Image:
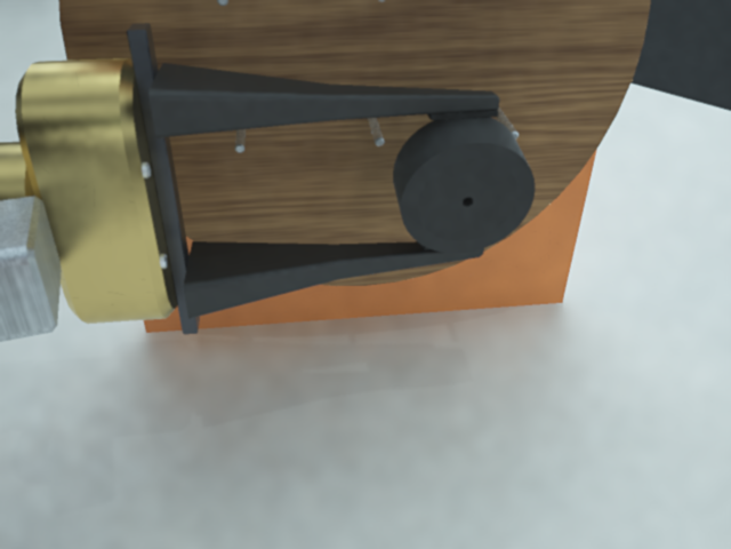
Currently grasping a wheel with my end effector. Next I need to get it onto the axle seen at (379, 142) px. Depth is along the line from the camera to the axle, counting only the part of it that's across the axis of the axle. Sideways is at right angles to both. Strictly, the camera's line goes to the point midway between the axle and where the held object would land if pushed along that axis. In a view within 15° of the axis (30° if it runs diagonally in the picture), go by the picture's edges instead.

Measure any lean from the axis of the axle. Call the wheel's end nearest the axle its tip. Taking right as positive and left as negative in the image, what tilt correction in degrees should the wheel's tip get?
-3°
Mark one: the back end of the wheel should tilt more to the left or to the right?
right
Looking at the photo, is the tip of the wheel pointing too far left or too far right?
It's pointing too far right.
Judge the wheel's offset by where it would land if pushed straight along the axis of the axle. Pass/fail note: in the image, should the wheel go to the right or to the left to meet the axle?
To the left
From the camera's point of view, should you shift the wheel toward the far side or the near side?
The near side
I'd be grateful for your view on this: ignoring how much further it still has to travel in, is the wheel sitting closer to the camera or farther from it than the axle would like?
farther
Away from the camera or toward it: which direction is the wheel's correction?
Toward the camera.
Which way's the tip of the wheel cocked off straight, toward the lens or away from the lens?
Toward
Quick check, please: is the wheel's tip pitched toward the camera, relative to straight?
Yes
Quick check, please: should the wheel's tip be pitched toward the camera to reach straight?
No
